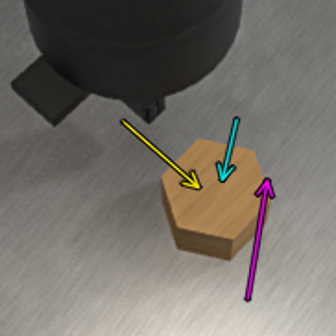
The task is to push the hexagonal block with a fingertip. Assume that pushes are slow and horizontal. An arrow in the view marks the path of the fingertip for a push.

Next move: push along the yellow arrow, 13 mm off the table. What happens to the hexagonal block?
It slides along with almost no turn.
